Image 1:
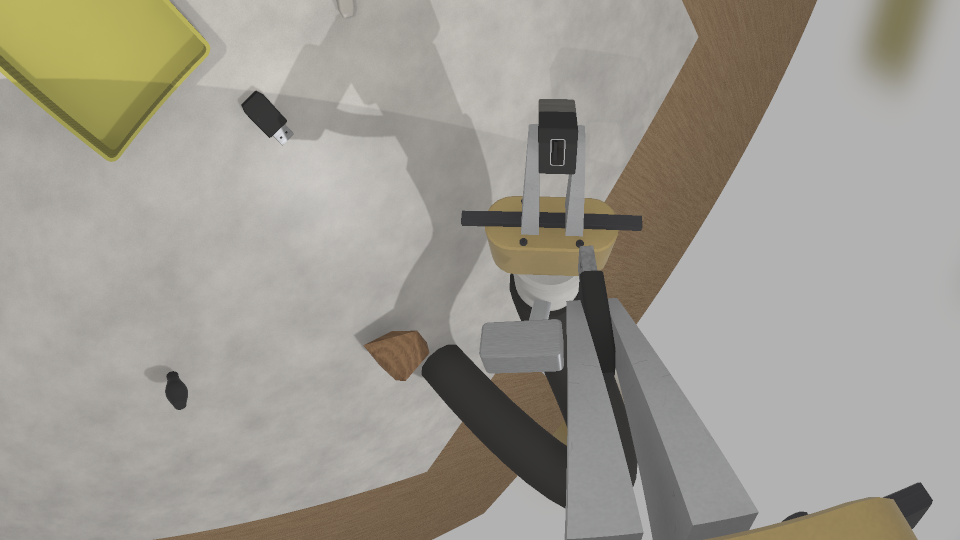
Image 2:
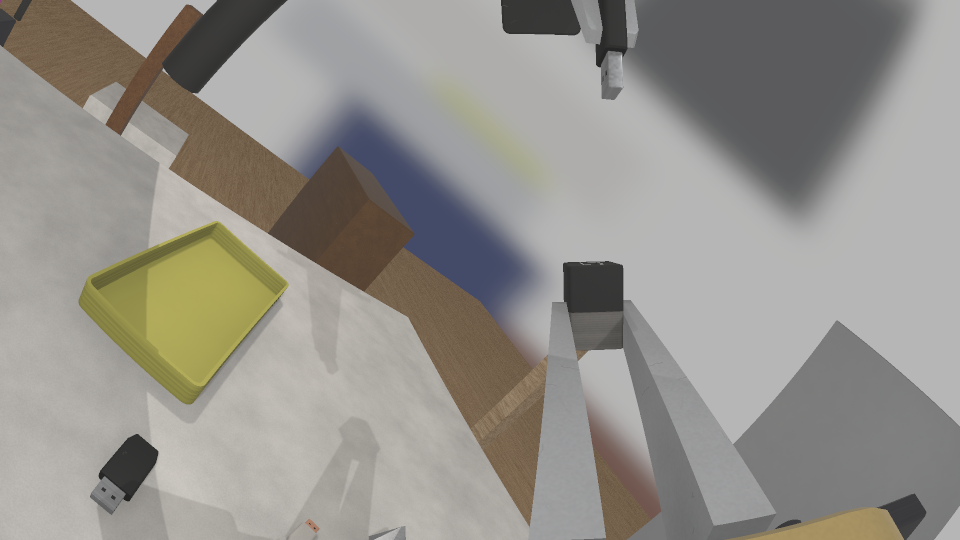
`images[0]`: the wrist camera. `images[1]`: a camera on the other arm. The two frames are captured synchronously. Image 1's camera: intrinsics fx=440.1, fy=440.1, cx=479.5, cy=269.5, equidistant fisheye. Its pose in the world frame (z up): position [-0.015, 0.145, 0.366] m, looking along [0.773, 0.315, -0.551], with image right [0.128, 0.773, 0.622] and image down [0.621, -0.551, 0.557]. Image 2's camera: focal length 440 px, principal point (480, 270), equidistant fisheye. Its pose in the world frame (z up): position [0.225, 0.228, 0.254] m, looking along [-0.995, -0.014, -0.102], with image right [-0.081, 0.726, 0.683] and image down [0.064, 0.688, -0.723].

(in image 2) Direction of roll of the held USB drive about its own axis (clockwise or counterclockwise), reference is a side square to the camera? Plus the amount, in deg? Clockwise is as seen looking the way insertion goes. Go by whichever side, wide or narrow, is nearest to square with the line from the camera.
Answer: counterclockwise, 12°
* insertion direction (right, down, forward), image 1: [0.11, -0.78, 0.61]
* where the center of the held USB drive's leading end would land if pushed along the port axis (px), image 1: (578, 161)
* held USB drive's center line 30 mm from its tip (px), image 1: (596, 337)
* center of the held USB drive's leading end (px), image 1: (585, 257)
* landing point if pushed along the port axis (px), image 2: (621, 263)
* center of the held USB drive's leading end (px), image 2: (611, 93)
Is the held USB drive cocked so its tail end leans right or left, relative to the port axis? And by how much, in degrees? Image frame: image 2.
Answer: right, 5°
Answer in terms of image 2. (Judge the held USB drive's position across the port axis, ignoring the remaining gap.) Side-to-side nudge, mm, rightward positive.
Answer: -9 mm
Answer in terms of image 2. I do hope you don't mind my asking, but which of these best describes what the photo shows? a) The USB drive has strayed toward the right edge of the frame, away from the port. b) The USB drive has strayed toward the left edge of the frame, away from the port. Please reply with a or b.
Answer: a
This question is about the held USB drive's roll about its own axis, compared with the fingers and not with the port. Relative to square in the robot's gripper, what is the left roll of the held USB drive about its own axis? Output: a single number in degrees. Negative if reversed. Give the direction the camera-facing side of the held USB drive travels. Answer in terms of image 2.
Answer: 0
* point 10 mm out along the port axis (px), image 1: (558, 167)
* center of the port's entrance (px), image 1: (557, 152)
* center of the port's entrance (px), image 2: (591, 263)
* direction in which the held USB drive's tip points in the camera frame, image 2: [-0.05, 1.00, 0.08]
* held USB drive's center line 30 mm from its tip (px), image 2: (609, 9)
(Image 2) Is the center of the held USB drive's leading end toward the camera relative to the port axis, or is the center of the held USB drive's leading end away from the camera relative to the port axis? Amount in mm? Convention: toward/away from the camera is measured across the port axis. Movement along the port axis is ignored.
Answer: toward, 3 mm
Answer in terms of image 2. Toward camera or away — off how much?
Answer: 3 mm toward the camera.
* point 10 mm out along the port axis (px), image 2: (590, 230)
